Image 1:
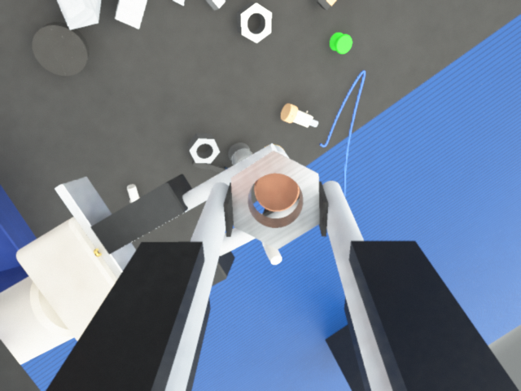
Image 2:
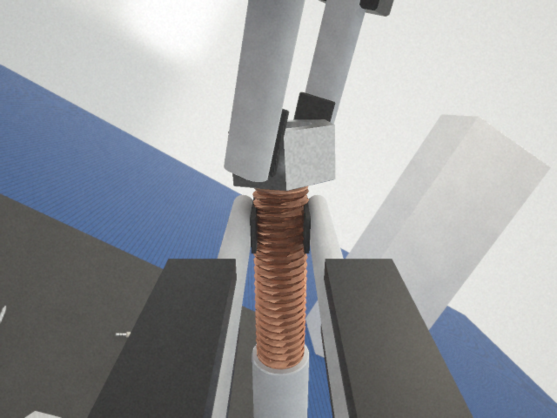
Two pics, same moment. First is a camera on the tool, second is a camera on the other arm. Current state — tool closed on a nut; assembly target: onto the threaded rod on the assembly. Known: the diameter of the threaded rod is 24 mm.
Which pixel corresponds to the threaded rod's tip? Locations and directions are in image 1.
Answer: (276, 190)
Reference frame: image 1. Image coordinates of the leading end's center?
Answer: (275, 194)
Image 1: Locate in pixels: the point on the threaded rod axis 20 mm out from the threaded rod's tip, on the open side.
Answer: (277, 198)
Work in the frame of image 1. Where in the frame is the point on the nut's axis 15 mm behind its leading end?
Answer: (275, 199)
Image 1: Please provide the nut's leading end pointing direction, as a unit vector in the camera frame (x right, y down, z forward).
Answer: [0.04, -0.13, 0.99]
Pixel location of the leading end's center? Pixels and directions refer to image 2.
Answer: (283, 176)
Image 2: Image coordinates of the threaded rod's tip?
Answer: (280, 182)
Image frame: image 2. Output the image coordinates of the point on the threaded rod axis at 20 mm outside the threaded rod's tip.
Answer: (280, 133)
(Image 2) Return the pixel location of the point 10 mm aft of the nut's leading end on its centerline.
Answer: (281, 151)
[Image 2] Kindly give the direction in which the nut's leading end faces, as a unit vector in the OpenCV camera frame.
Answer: [0.06, 0.95, 0.31]
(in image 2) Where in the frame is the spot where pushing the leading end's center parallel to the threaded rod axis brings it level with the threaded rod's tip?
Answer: (283, 183)
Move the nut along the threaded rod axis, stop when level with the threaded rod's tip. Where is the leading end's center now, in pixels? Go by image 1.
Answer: (275, 193)
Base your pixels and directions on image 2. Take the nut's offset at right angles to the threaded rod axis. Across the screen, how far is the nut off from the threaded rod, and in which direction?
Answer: 1.0 mm to the right
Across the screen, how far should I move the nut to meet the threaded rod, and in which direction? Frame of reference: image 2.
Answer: 1.0 mm to the left
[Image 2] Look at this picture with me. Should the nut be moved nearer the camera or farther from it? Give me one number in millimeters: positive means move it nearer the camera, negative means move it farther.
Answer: -1.6 mm
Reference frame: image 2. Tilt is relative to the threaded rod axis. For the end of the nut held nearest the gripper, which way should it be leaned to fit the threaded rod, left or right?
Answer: right
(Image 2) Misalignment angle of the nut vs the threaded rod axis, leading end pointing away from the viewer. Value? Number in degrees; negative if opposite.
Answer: -1
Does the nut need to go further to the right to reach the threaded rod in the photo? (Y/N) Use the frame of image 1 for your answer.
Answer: Y
